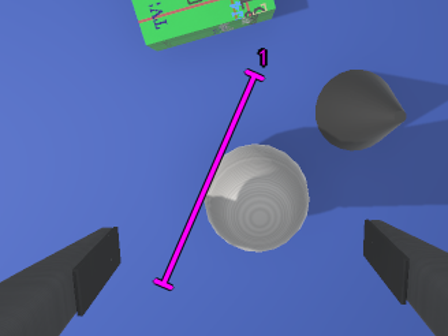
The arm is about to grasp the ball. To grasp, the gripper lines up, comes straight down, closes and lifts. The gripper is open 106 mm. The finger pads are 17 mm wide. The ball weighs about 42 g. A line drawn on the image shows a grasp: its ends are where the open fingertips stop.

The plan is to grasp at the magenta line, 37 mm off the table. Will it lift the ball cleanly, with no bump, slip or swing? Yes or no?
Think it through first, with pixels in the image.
Open fingertips: [163, 284] and [254, 75]
Way in: clear.
The fingers overlap it by 8 mm from their tips.
They meet a corner or a slope.
That's too steep for friction to hold.
Answer: No
